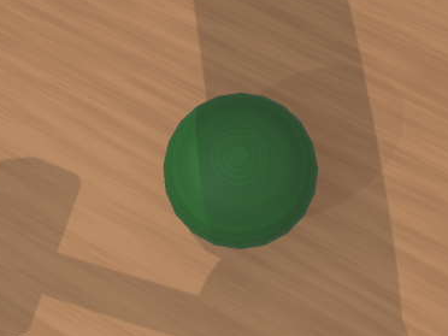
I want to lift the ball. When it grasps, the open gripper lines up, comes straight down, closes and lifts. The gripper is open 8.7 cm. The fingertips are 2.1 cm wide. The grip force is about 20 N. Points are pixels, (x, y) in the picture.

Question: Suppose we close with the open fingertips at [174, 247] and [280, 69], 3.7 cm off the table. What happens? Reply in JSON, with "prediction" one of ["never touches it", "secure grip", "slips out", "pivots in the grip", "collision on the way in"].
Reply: {"prediction": "secure grip"}
